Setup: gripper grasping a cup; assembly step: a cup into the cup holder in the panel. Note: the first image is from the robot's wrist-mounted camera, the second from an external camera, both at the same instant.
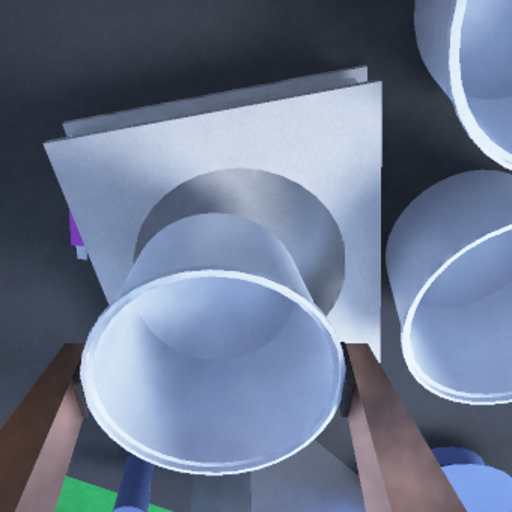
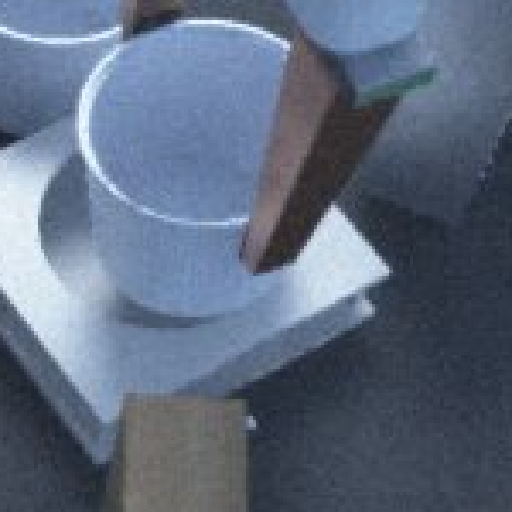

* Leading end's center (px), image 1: (216, 293)
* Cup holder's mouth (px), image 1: (240, 274)
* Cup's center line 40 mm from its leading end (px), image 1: (214, 375)
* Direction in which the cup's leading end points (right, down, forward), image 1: [-0.04, -0.59, 0.80]
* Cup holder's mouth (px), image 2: (160, 225)
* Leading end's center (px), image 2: (191, 235)
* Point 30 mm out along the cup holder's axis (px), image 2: (175, 152)
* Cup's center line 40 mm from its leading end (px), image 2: (204, 133)
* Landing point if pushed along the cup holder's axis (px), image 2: (190, 241)
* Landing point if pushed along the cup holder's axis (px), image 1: (216, 289)
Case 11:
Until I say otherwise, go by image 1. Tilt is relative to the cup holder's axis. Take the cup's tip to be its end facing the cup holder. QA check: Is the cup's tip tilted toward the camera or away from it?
The tip is tilted 3° away from the camera.
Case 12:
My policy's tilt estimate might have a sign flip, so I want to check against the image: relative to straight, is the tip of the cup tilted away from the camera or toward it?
The tip is tilted away from the camera.
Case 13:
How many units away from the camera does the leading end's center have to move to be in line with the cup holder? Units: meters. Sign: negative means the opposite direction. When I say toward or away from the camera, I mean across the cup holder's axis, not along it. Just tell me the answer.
-0.0057
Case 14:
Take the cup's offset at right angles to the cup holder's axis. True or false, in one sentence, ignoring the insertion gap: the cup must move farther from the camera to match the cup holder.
False, it must not move farther from the camera.
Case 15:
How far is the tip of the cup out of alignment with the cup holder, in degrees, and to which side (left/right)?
2 degrees, left
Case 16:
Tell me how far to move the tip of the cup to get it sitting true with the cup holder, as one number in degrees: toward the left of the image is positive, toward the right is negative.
-2°
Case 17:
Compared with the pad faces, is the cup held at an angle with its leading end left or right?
Left
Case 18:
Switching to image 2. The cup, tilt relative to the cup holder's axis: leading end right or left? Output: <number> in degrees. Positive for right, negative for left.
4
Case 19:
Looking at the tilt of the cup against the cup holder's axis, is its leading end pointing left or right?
Right
